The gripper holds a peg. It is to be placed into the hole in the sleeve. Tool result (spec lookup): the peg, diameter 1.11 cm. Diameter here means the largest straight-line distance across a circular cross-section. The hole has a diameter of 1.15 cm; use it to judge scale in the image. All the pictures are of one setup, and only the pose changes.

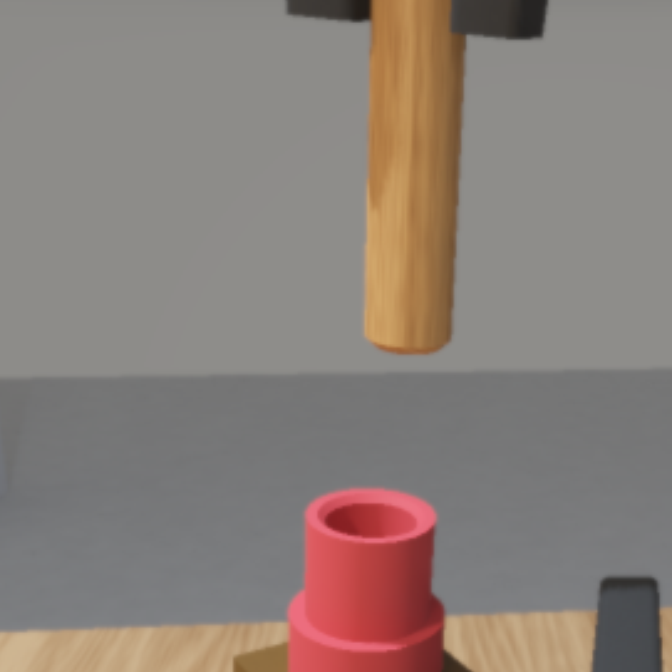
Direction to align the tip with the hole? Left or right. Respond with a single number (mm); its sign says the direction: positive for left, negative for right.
3.7
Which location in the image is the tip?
(408, 345)
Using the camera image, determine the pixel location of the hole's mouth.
(371, 514)

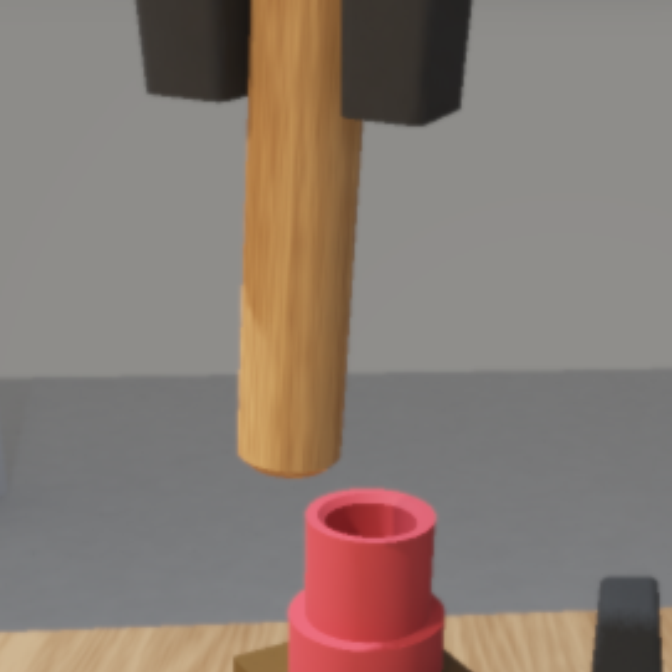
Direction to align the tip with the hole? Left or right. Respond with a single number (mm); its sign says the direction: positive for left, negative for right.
-9.6
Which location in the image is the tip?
(289, 462)
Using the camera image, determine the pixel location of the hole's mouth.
(371, 514)

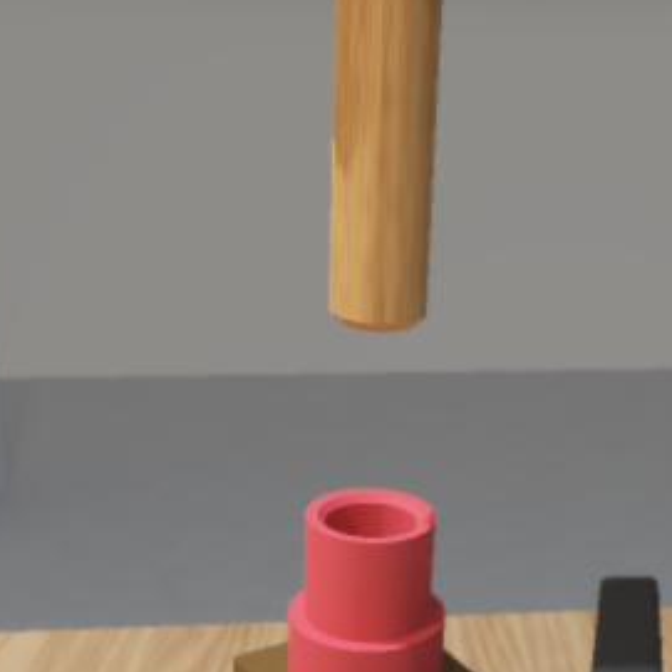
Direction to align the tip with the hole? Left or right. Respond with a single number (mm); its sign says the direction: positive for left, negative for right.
0.0
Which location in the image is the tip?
(378, 321)
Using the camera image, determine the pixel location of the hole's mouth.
(371, 514)

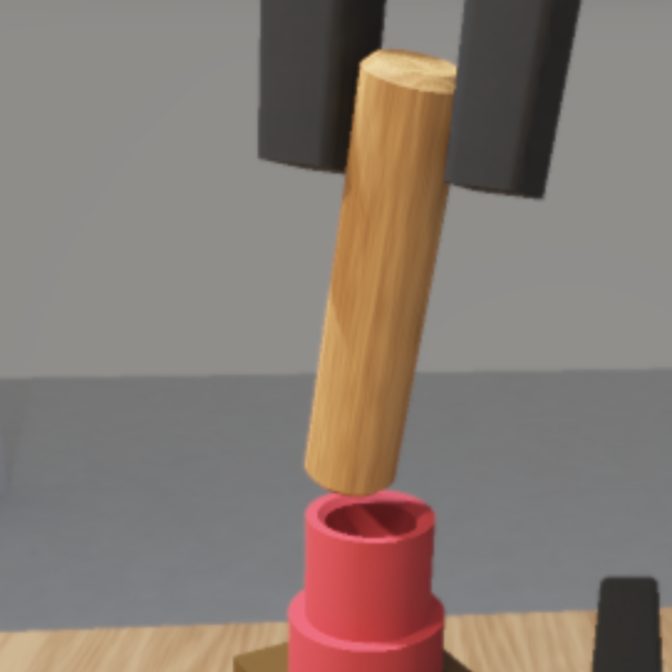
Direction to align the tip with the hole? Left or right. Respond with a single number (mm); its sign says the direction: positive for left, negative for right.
-2.8
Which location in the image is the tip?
(349, 477)
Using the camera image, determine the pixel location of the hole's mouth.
(371, 514)

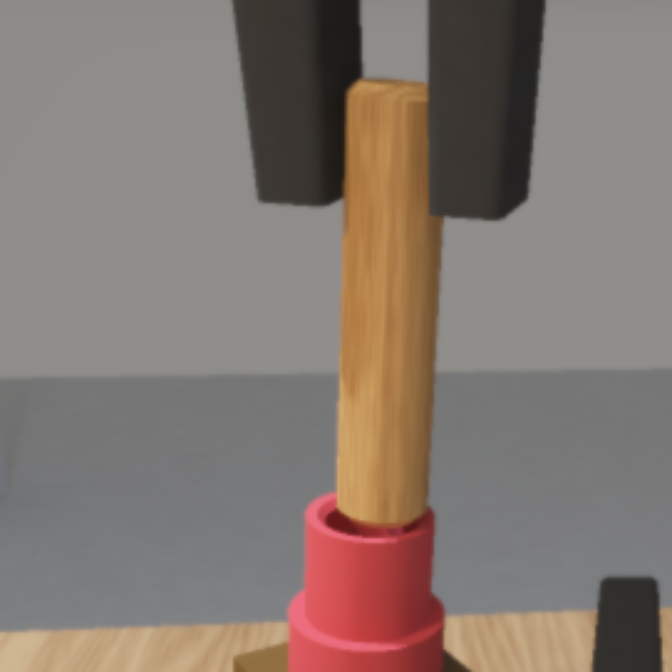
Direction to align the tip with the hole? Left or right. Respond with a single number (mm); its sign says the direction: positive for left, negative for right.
1.3
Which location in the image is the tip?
(382, 513)
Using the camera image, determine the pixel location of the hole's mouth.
(371, 514)

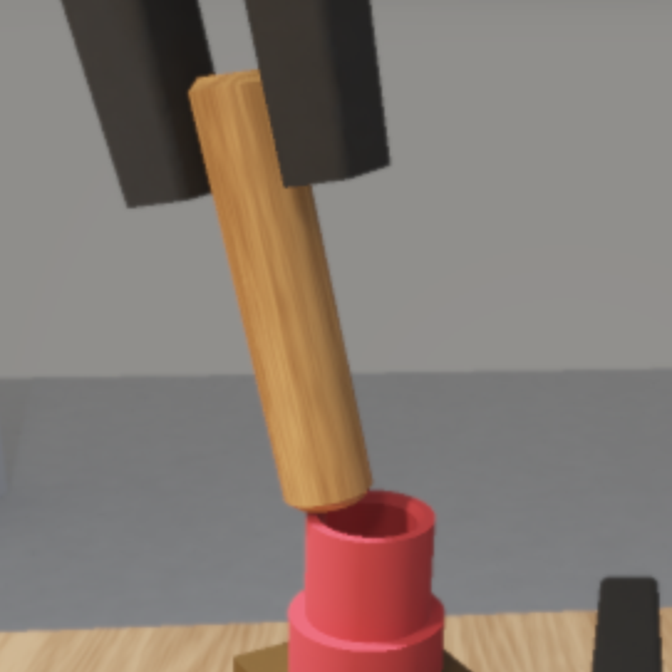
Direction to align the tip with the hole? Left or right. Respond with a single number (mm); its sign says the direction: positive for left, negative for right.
-5.0
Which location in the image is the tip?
(331, 499)
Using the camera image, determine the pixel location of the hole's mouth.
(371, 514)

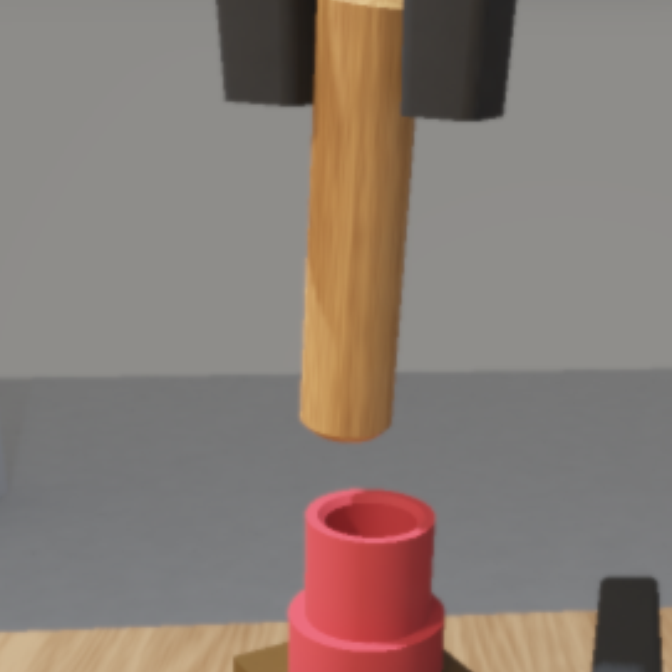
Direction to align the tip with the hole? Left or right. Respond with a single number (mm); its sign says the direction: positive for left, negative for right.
-3.4
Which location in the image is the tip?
(346, 427)
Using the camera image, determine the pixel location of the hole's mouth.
(371, 514)

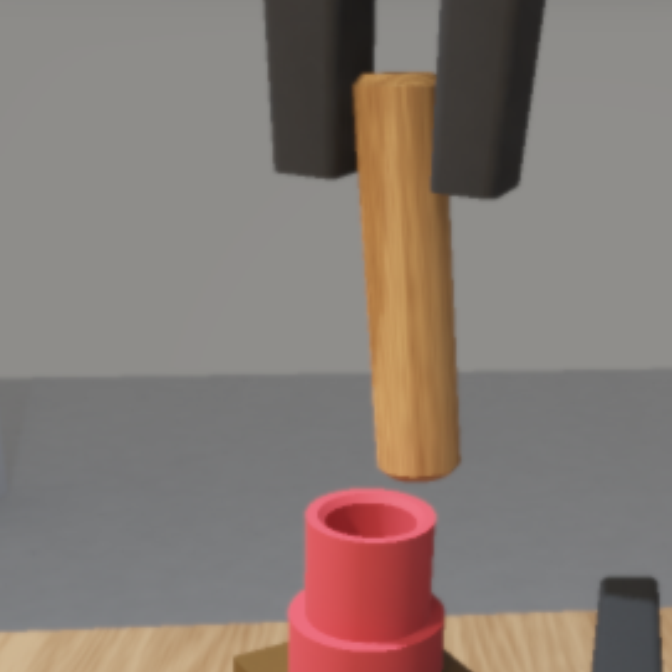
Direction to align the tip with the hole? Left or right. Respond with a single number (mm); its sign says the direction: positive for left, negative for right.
6.0
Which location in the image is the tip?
(420, 471)
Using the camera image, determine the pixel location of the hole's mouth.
(371, 514)
